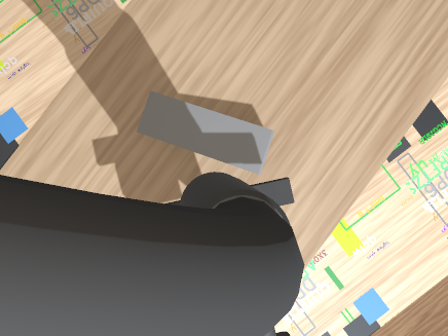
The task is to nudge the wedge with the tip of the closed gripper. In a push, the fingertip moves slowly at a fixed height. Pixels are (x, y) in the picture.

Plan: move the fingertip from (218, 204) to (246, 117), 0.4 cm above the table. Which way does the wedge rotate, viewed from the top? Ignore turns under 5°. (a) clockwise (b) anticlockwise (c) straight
b
